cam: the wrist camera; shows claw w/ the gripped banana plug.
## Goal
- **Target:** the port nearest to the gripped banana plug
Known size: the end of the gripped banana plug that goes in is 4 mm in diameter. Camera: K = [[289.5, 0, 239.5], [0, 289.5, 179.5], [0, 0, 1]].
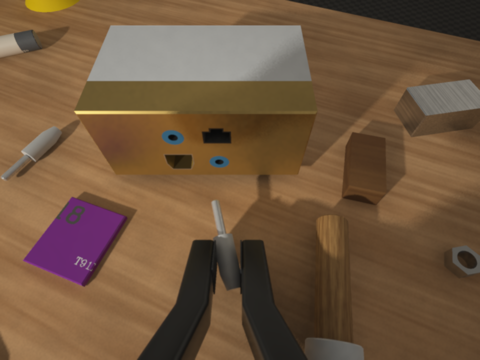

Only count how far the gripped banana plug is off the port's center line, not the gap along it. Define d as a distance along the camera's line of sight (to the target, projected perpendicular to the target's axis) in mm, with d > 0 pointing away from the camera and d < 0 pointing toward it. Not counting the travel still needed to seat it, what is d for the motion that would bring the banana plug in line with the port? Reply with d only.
-1.6
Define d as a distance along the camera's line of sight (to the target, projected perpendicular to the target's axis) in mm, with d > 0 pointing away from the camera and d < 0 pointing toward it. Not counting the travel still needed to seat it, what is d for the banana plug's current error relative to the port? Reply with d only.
1.6
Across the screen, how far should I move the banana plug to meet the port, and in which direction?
1.2 mm to the right
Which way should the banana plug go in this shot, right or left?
It should go right.
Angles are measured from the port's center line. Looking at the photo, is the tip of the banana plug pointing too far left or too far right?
It's pointing too far left.
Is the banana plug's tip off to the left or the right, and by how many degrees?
The left, 14°
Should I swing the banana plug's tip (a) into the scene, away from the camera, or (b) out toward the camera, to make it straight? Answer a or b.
a
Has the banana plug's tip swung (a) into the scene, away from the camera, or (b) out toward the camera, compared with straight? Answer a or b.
b
